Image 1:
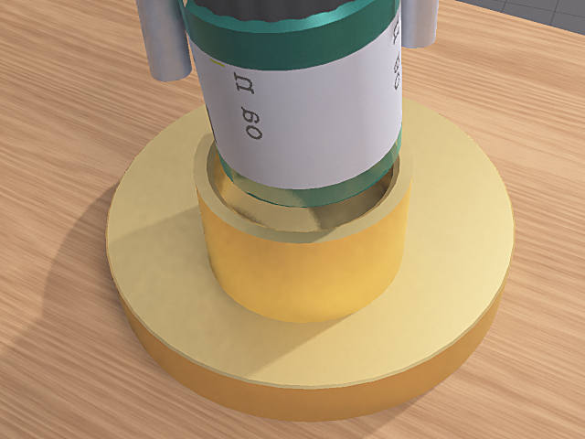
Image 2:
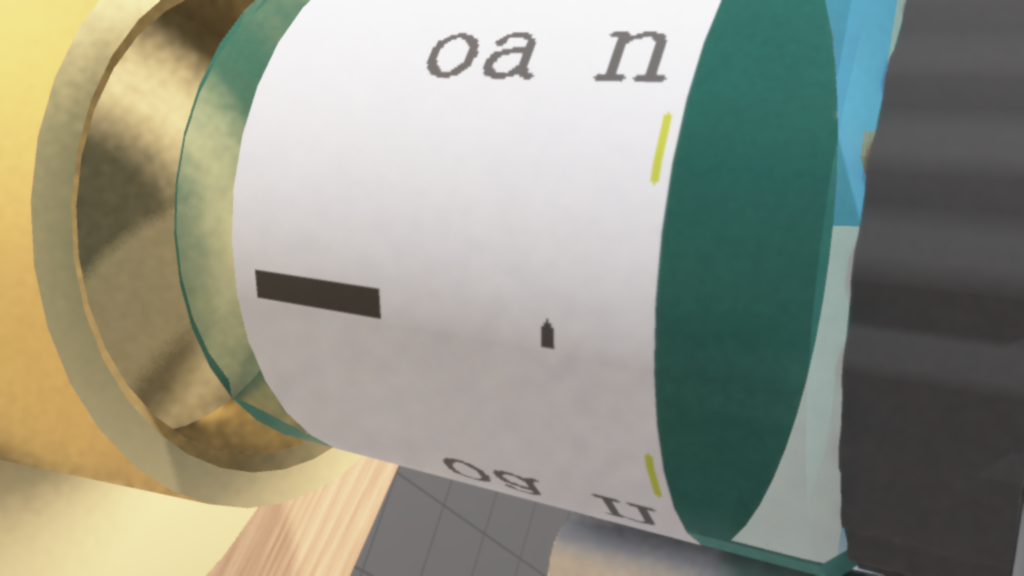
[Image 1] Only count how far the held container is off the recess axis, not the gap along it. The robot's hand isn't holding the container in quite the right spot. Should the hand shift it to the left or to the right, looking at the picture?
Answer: It should shift it to the left.

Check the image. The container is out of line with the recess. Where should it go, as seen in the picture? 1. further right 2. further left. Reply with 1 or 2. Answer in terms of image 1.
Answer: 2

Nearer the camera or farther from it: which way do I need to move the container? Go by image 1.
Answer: Farther from it.

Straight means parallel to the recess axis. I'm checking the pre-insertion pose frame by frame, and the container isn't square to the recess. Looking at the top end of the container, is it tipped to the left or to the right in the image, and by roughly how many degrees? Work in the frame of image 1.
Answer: To the left, about 4.7°
